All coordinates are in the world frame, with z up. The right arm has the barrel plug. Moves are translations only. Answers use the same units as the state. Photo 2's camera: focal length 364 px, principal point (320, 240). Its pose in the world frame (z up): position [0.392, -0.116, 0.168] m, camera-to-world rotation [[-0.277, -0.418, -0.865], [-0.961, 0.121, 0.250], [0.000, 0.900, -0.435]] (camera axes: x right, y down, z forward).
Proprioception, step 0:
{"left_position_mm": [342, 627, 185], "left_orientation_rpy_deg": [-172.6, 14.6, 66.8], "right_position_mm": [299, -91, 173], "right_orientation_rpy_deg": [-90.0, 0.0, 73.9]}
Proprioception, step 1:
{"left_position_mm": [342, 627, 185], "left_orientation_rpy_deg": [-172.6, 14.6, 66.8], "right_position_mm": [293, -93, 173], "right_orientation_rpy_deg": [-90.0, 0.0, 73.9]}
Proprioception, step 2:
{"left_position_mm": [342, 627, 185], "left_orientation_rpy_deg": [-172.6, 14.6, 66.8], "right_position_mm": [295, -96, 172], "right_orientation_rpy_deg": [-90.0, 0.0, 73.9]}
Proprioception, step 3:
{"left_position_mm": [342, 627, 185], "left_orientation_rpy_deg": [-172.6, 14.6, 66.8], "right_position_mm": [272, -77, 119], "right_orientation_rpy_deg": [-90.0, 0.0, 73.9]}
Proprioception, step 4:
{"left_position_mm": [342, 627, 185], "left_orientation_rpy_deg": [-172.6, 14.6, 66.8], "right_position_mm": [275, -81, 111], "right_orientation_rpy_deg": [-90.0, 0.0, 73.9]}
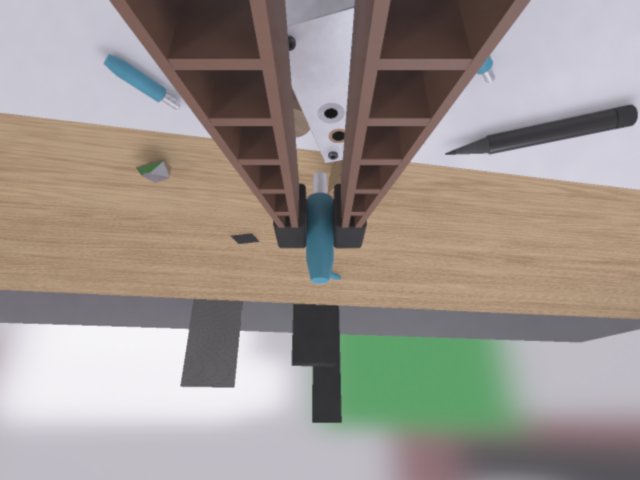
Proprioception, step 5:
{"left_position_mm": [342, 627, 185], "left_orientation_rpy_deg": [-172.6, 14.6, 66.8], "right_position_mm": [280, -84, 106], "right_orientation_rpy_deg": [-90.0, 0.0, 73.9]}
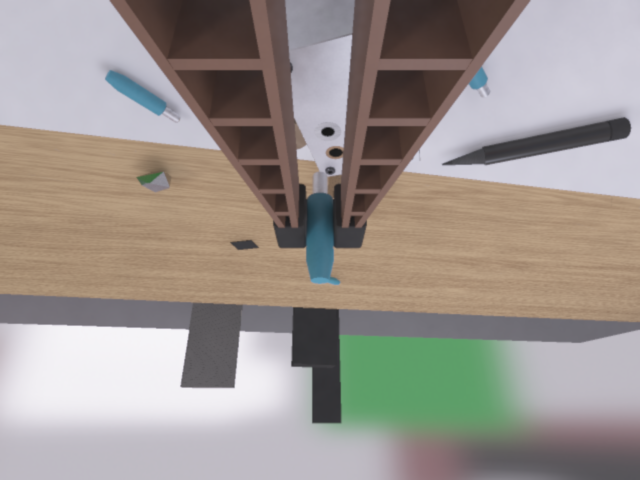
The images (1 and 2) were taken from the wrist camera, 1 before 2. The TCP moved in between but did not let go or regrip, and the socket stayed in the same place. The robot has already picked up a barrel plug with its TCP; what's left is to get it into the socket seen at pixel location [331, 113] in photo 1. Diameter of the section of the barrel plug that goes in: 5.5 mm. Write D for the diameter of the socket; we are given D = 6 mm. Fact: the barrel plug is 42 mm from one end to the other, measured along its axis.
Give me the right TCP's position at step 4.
[275, -81, 111]
